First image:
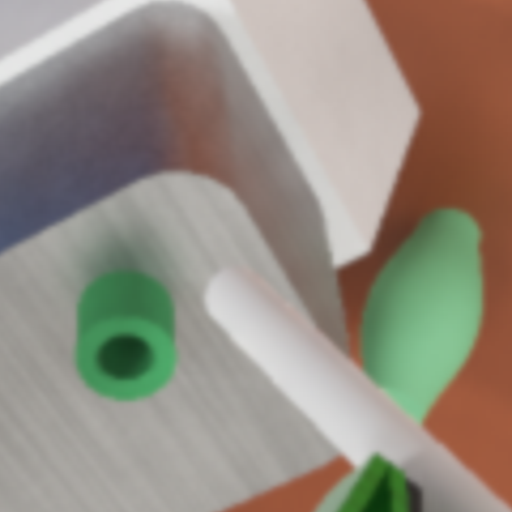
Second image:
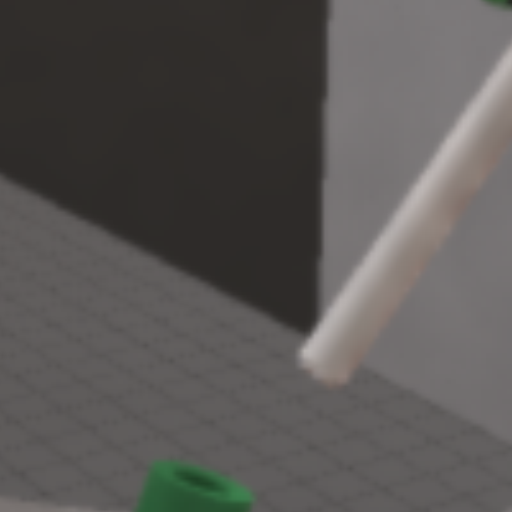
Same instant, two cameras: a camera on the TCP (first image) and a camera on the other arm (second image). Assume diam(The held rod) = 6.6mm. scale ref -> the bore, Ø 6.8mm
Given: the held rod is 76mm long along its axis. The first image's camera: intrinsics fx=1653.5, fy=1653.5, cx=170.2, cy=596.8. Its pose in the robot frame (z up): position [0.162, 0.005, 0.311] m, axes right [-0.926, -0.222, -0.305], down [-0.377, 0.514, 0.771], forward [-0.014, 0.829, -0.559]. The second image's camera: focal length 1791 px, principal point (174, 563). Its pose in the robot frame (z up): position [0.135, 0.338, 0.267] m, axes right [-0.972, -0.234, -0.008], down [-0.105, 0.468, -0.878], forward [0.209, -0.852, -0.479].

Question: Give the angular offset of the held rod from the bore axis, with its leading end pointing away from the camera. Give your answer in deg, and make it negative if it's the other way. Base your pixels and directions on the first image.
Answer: 10
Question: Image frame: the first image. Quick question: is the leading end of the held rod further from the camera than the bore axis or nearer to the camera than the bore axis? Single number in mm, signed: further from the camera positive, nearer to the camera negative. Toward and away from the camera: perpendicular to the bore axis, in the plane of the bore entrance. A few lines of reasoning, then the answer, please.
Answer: The first image: leading end at (231, 292), bore at (125, 359)
The second image: leading end at (316, 376), bore at (203, 480)
Let g be the gap along the axis, d the offset away from the first image's camera, and s the offset to the right in the first image
s ≈ 12.5 mm
In the first image it looks -7.3 mm out along the axis: 0.57 g + 0.82 d - 0.04 s = -7.3
In the second image it looks 16.7 mm out along the axis: 0.97 g - 0.22 d + 0.05 s = 16.7
Solving: g = 12.7 mm, d = -17.1 mm
Final answer: -17.1
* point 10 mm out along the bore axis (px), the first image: (126, 408)
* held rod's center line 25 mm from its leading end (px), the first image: (321, 380)
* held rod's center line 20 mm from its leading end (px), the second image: (410, 240)
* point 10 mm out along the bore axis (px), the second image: (231, 399)
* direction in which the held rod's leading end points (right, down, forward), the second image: [-0.57, 0.82, 0.04]
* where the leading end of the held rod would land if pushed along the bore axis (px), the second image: (282, 471)
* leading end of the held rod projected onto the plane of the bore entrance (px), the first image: (225, 232)
